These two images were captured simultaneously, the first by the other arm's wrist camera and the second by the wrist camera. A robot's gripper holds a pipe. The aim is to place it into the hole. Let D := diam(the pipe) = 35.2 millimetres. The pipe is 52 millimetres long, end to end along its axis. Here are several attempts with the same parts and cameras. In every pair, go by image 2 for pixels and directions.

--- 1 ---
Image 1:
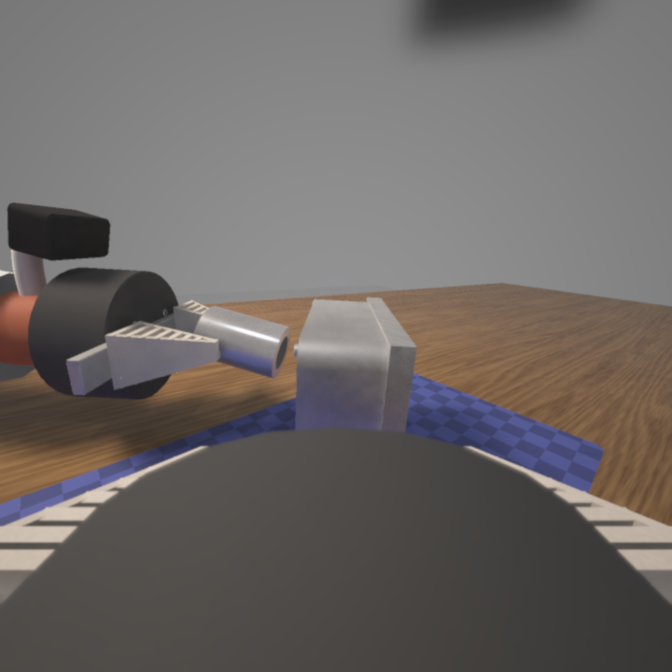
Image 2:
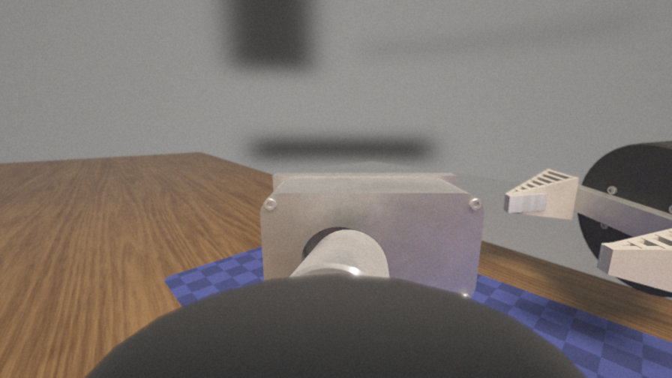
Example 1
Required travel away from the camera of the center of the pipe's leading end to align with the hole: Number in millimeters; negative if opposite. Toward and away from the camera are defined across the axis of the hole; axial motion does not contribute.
5.7
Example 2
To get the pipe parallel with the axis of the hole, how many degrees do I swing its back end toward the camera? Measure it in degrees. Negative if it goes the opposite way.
-11
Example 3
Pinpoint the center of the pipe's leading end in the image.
(348, 268)

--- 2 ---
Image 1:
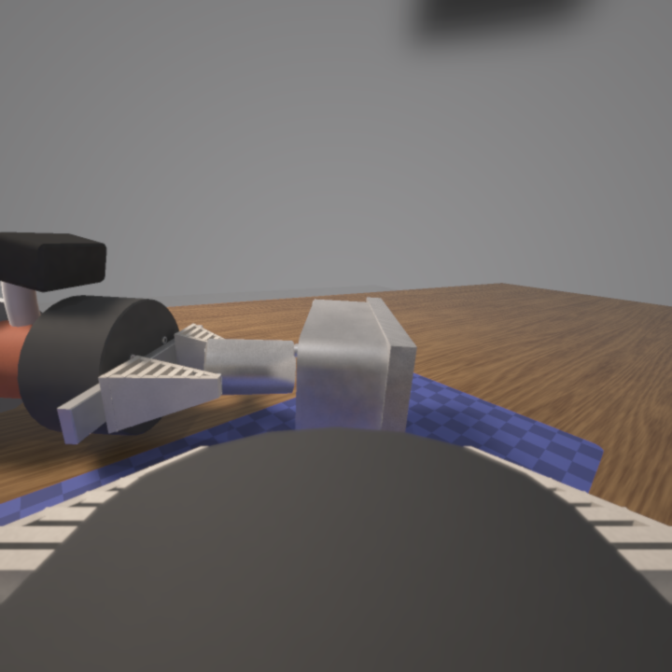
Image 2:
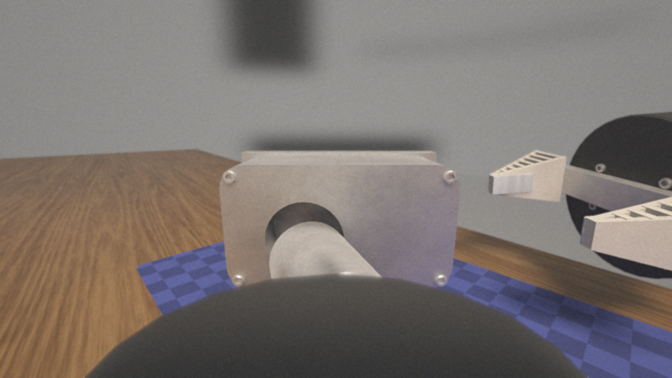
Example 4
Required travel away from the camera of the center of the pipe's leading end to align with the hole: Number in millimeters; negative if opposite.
-3.3
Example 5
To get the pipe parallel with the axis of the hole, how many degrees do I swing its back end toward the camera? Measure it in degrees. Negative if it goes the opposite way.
-7
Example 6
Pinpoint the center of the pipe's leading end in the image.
(309, 259)

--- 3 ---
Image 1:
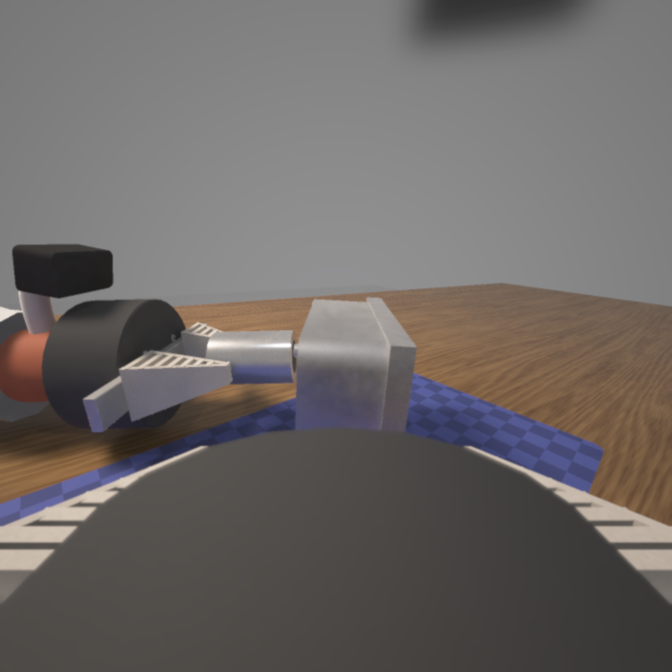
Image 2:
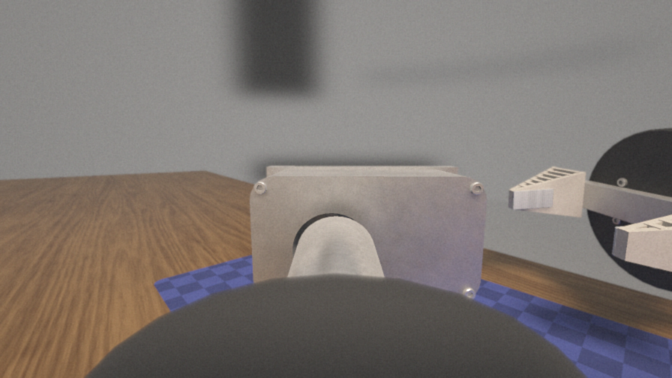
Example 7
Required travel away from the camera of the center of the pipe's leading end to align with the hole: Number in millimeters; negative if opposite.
2.9
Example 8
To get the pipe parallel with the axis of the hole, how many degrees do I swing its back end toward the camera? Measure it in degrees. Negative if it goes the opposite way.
4
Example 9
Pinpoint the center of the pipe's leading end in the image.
(335, 253)

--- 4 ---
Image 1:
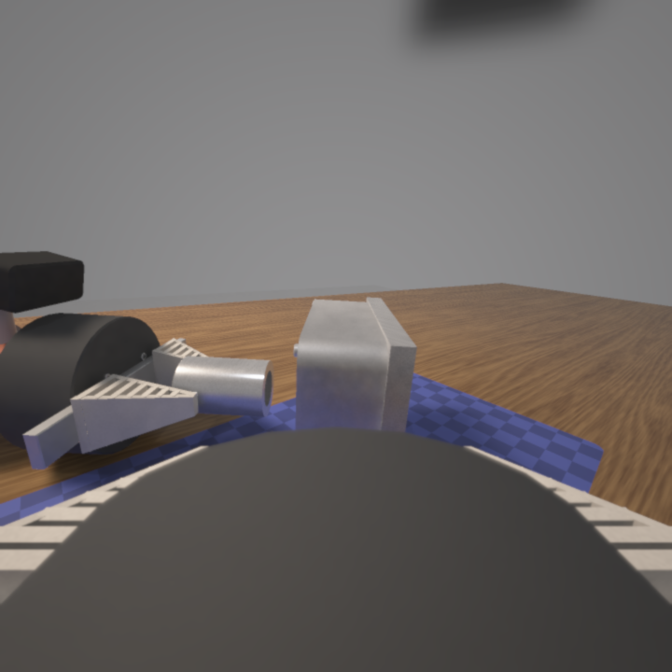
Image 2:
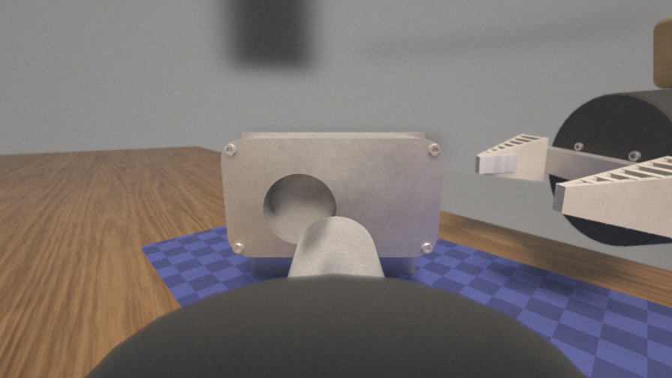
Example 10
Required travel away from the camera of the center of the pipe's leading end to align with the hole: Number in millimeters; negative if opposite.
-9.5
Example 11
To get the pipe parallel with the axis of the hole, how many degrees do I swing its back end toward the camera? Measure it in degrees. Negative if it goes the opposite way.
0
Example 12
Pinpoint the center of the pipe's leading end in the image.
(336, 253)
